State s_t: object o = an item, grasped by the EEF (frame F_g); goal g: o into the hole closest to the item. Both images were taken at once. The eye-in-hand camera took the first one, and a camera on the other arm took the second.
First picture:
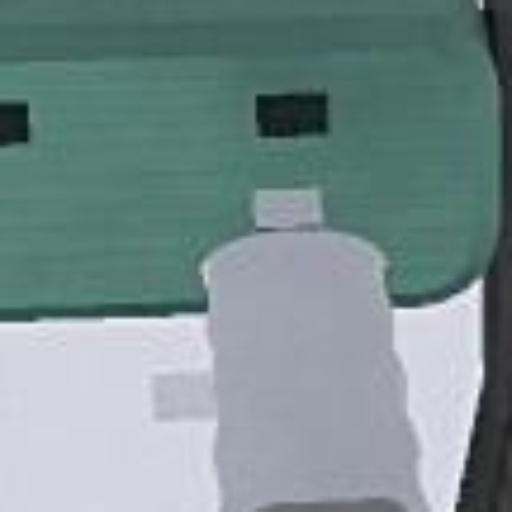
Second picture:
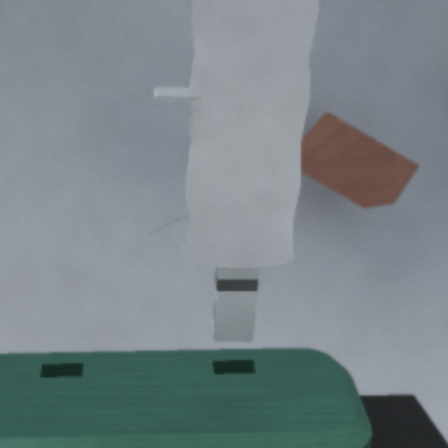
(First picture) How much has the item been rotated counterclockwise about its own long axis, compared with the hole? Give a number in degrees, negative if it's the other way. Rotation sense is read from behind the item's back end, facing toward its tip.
0
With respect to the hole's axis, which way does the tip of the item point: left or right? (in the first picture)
left
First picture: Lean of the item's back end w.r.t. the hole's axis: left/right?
right
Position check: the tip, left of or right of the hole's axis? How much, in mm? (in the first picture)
0.7 mm left
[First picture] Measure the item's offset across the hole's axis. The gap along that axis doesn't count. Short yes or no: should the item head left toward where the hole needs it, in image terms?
No
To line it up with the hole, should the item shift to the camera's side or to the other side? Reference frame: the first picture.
the camera's side
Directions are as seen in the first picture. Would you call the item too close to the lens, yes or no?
No
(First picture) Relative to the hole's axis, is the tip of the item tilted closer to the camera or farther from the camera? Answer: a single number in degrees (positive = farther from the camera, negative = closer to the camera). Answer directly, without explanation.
-2
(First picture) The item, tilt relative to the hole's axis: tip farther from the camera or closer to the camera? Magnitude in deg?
2° closer
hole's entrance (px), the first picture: (292, 115)
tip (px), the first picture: (286, 205)
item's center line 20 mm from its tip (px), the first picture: (302, 338)
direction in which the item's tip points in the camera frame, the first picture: [-0.09, -0.51, 0.86]
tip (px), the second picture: (232, 336)
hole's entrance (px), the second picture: (234, 366)
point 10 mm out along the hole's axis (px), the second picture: (236, 289)
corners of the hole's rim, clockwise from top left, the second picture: (212, 360), (253, 359), (256, 373), (214, 374)
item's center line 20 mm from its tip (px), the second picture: (244, 161)
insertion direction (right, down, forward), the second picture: [0.01, 0.88, 0.48]
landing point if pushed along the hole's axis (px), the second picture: (231, 385)
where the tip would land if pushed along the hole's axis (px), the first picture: (285, 171)
